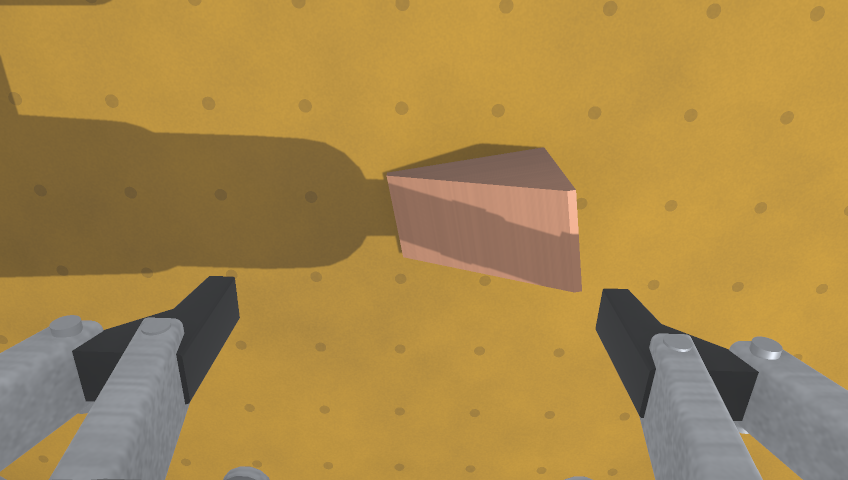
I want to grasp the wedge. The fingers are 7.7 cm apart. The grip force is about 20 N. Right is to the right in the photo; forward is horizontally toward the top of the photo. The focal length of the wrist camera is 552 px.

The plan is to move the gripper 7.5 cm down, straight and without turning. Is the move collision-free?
No.

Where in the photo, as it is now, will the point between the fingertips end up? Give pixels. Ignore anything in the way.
[422, 189]
